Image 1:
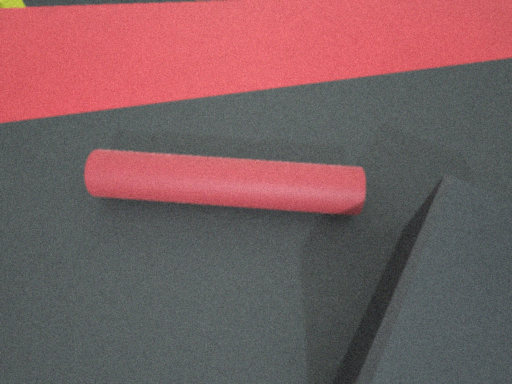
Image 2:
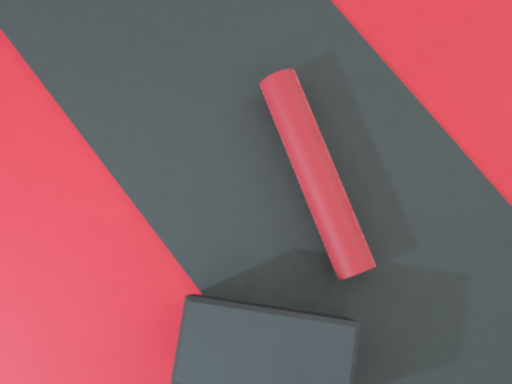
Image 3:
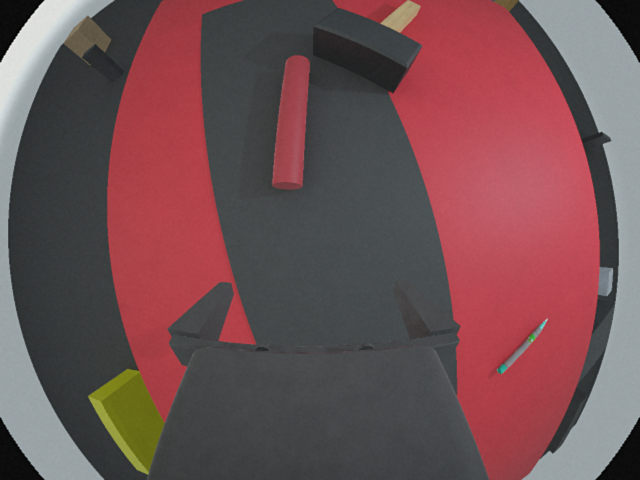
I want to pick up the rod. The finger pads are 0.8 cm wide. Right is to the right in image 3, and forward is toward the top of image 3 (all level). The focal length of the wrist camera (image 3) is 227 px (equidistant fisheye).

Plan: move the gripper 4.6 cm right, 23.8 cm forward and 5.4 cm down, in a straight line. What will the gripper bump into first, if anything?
The mallet

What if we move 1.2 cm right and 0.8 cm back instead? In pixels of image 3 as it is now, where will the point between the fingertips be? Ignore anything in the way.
(336, 303)

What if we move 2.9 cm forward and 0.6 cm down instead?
(313, 233)

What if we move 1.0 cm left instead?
(294, 289)

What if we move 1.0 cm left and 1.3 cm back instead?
(295, 313)
